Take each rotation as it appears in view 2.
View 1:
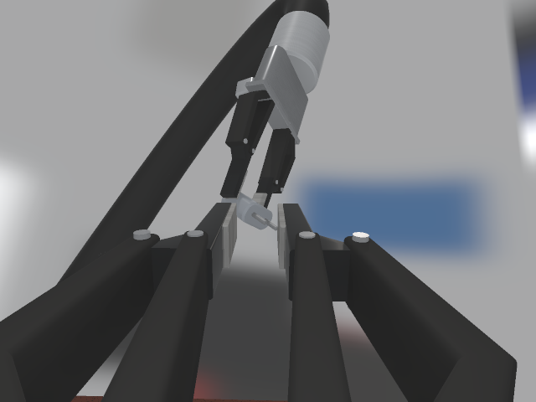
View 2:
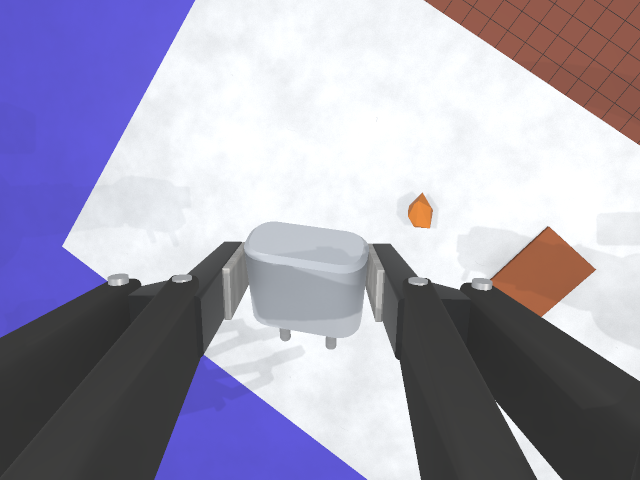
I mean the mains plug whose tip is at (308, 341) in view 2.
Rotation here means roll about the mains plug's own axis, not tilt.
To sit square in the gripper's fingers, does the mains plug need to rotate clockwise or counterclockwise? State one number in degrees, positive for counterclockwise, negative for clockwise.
12
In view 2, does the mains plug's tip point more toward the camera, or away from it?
away
